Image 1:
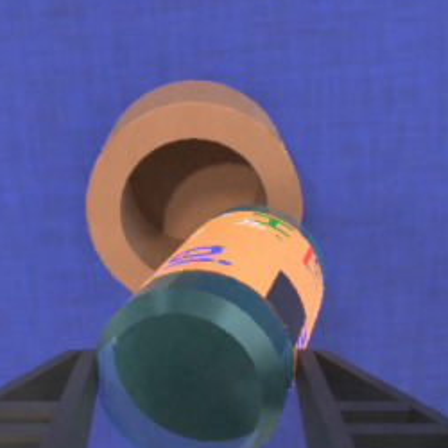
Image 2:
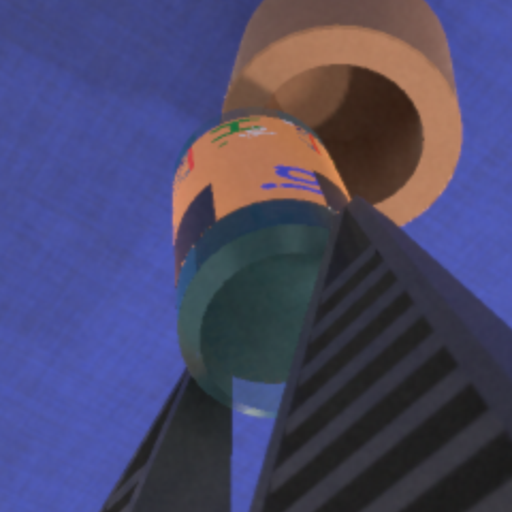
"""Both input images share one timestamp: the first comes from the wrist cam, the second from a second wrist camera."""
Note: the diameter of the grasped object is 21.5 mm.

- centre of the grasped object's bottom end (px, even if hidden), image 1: [256, 271]
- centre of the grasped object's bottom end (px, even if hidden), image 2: [252, 178]
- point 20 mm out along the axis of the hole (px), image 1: [193, 255]
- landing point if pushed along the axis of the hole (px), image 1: [254, 257]
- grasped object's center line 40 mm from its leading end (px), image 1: [188, 379]
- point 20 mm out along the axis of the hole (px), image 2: [336, 219]
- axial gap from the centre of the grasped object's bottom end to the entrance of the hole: 6.1 mm
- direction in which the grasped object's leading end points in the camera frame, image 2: [-0.17, -0.38, 0.91]
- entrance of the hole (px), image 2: [340, 140]
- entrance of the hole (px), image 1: [194, 212]

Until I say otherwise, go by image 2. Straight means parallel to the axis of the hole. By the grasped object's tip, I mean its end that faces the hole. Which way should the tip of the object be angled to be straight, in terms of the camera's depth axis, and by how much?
Toward the camera, 11°

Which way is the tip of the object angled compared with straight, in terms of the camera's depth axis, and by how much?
Away from the camera, 11°
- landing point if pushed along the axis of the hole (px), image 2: [256, 156]

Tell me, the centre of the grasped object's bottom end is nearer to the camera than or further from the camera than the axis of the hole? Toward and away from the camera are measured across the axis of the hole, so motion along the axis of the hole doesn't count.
further

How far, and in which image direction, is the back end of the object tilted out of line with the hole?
10° to the right

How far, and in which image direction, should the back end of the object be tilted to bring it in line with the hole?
10° to the left

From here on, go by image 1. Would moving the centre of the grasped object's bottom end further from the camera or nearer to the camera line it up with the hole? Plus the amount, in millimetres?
nearer, 8.4 mm

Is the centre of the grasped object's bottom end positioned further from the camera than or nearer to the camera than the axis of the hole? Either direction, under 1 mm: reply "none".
further
